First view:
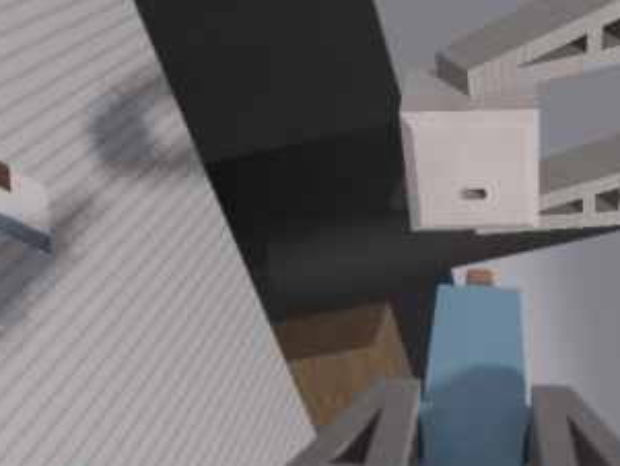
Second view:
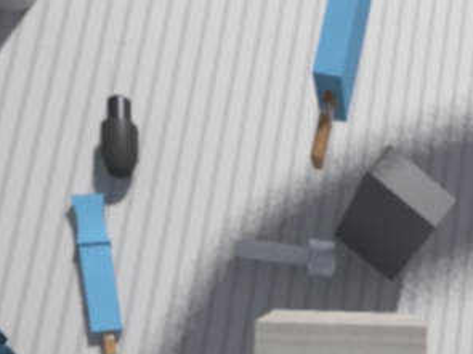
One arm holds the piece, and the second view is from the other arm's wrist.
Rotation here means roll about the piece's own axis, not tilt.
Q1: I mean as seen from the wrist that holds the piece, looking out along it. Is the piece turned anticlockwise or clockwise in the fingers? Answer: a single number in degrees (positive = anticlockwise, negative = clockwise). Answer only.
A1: 0
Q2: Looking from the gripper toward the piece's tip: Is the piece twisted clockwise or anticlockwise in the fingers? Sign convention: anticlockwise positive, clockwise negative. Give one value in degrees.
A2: 0
